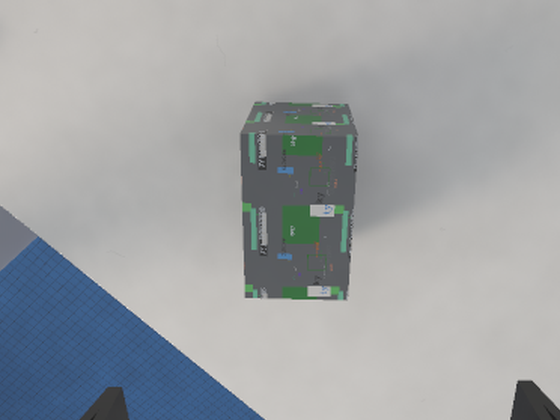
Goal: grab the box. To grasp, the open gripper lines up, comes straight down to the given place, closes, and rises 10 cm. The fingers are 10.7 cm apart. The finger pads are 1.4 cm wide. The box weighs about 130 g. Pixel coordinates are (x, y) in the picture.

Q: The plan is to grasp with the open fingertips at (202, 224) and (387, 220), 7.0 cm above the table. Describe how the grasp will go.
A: It's held firmly, and lifts cleanly.
